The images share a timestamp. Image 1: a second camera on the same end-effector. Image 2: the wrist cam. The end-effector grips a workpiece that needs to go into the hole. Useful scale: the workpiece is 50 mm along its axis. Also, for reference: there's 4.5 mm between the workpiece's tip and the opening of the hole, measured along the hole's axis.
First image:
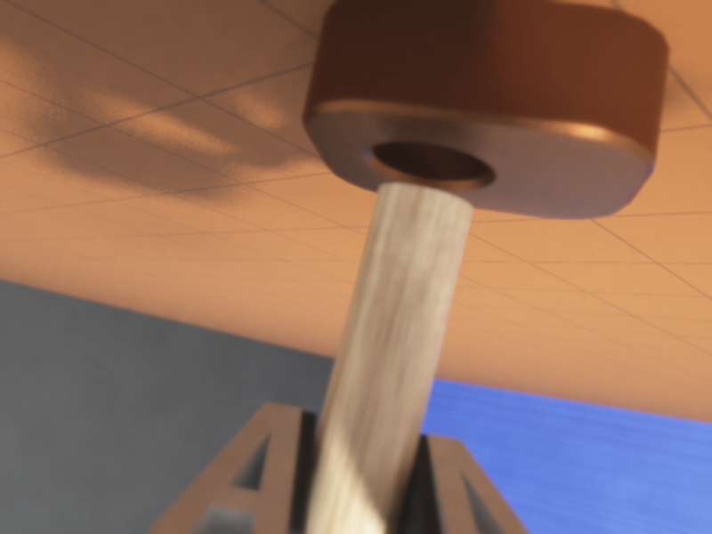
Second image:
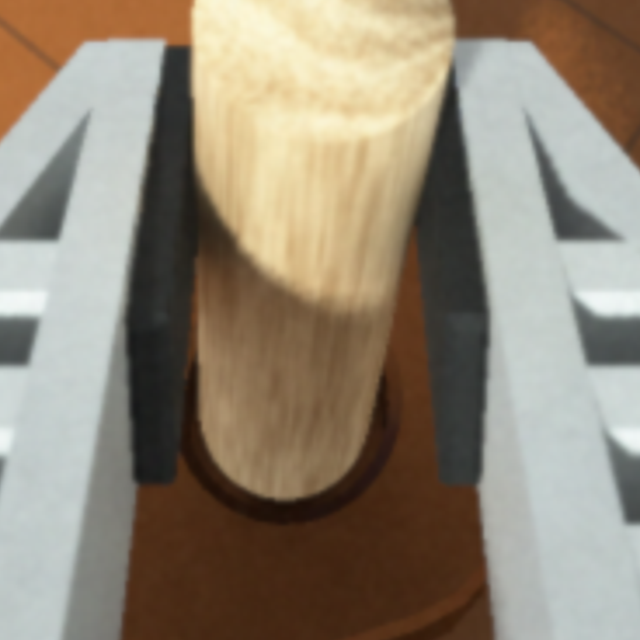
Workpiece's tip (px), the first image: (425, 199)
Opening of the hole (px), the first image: (428, 168)
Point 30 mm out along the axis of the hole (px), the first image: (383, 411)
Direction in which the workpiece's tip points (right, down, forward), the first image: [0.24, -0.96, 0.10]
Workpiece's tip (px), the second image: (285, 406)
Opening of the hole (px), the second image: (286, 394)
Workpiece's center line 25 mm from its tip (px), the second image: (300, 256)
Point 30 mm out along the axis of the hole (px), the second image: (280, 252)
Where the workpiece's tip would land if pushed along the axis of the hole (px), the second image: (285, 423)
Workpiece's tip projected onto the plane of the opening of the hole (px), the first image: (432, 163)
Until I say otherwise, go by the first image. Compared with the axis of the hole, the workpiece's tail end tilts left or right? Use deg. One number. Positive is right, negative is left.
-3.2
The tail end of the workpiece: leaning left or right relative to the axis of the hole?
Left
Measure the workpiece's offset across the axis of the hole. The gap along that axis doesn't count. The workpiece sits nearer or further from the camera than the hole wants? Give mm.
Nearer, 1.9 mm.
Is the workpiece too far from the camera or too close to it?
Too close to the camera, by 1.9 mm.
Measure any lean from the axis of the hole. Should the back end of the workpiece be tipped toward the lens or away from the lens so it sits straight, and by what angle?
Toward the lens, 3.9°
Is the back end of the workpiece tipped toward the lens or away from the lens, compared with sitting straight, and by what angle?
Away from the lens, 3.9°
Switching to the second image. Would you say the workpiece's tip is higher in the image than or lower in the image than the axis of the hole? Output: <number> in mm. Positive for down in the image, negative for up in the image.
1.9
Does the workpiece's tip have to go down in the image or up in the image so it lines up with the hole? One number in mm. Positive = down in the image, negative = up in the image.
-1.9
